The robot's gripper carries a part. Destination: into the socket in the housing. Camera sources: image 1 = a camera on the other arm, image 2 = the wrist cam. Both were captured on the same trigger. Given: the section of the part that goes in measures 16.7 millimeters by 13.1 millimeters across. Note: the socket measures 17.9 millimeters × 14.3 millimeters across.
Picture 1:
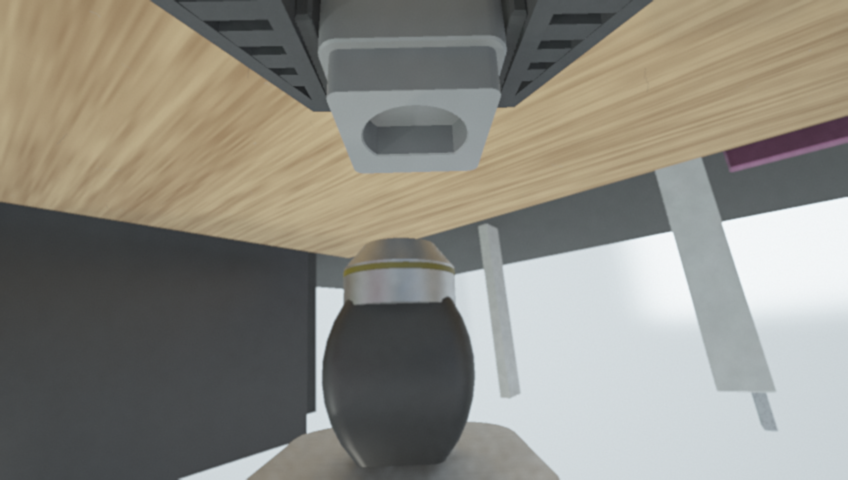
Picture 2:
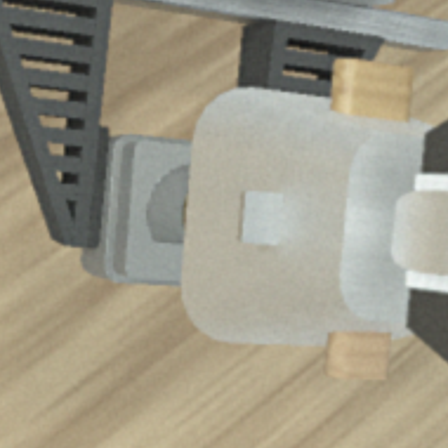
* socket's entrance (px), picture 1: (415, 139)
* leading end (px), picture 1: (399, 247)
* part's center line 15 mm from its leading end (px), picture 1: (400, 347)
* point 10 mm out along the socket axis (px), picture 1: (416, 193)
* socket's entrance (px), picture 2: (193, 214)
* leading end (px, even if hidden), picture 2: (221, 214)
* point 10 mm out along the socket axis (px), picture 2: (215, 216)
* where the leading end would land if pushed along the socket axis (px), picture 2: (178, 211)
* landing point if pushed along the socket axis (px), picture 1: (397, 138)
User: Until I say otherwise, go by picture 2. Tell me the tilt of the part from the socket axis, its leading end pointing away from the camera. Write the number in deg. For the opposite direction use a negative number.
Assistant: 0.1
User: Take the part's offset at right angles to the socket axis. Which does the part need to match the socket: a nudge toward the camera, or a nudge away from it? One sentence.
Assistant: It needs a nudge away from the camera.
